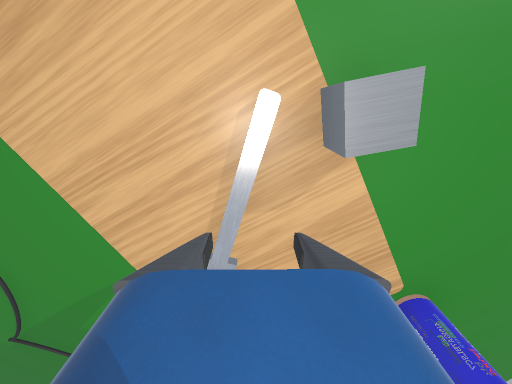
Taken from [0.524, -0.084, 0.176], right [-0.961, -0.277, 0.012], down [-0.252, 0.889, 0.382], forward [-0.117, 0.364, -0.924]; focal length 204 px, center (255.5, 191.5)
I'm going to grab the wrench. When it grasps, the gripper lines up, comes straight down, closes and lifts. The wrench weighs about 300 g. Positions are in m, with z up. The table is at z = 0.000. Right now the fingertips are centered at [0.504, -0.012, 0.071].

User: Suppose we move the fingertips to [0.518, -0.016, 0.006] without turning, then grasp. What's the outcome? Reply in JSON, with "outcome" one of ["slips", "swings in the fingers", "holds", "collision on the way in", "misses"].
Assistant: {"outcome": "swings in the fingers"}

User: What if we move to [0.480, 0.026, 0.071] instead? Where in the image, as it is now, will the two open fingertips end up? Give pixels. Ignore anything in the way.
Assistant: [236, 290] and [308, 290]

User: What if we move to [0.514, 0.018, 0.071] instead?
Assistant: [188, 272] and [263, 271]

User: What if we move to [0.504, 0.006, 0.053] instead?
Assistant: [212, 244] and [280, 244]

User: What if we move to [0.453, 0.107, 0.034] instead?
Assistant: [245, 322] and [294, 321]

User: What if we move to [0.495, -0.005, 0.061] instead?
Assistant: [226, 242] and [300, 242]

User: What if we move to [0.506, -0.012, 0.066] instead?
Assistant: [210, 234] and [289, 234]

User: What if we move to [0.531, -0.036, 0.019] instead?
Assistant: [196, 167] and [260, 167]

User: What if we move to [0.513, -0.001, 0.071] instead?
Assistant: [195, 249] and [274, 249]
